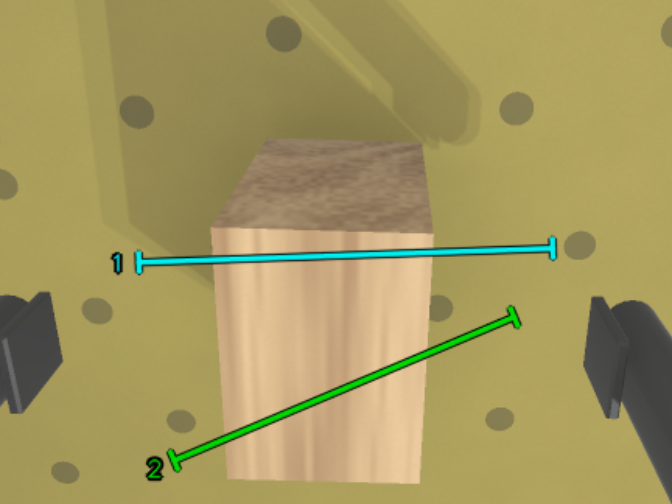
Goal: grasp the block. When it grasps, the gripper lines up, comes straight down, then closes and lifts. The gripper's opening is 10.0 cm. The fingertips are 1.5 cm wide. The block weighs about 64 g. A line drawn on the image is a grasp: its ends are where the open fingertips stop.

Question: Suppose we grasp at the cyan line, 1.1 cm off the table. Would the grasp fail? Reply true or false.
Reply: false
